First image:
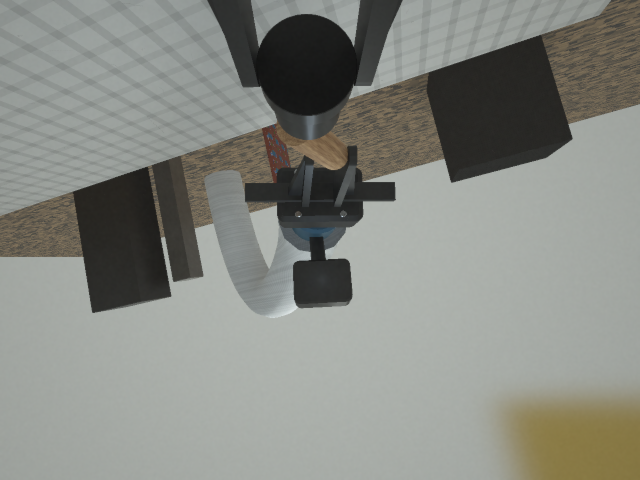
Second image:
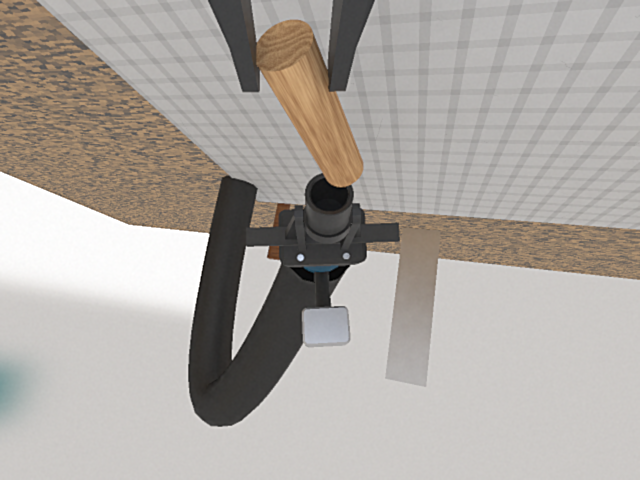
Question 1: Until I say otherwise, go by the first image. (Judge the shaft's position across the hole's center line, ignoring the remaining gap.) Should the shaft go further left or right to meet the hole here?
right
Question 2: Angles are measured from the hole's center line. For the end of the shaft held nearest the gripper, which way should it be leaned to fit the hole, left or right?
left
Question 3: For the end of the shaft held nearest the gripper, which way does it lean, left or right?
right
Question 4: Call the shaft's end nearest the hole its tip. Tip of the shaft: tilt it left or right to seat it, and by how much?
Right by 18°
